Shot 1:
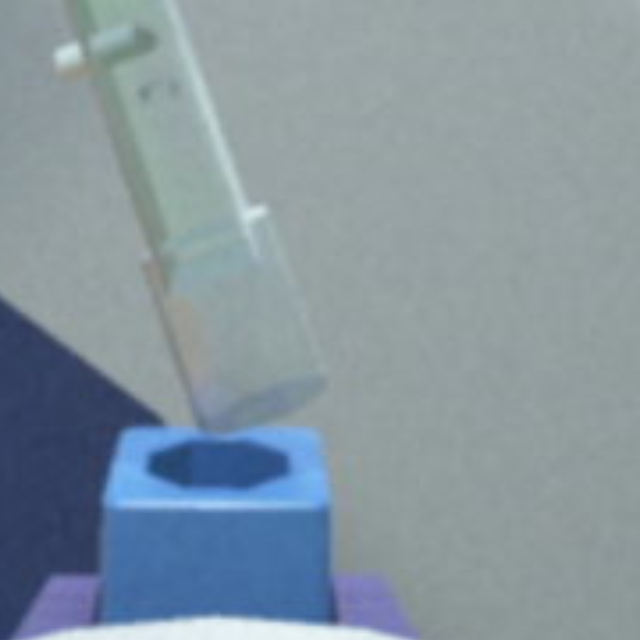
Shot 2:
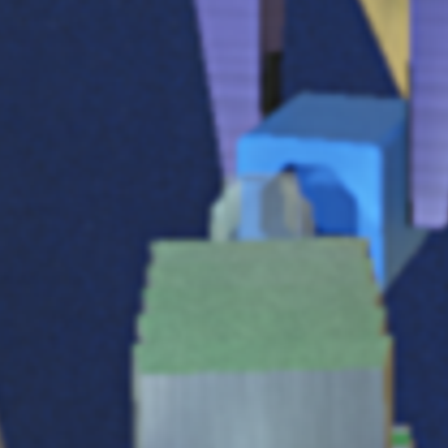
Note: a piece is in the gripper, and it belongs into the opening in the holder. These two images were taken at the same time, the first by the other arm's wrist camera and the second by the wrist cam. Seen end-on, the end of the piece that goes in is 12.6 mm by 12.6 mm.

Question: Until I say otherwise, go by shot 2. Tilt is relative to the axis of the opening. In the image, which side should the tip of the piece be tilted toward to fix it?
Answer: Right
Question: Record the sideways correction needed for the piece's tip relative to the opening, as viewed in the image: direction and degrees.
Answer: Right, 21°
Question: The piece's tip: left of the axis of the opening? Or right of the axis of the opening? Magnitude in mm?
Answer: left, 4.4 mm
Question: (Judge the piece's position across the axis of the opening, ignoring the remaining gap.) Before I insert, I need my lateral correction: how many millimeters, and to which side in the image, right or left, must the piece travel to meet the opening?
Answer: 4.4 mm, right
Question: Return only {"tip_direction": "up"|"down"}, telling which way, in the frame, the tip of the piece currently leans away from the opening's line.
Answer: {"tip_direction": "up"}
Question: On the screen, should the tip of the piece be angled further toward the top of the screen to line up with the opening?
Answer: No
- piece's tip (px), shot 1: x=264, y=405
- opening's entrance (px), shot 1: x=218, y=462
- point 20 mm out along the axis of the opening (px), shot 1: x=220, y=243
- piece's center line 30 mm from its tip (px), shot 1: x=159, y=103
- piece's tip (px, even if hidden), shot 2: x=262, y=223
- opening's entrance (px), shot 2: x=308, y=216
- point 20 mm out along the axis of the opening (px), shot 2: x=253, y=269
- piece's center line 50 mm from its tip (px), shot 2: x=265, y=416
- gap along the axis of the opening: 5.2 mm
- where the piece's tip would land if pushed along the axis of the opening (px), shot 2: x=276, y=211
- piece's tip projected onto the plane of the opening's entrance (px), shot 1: x=264, y=463
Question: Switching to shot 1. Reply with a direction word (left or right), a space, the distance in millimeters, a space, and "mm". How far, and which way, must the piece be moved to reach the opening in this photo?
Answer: left 4.4 mm
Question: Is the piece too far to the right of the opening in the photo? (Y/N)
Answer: Y
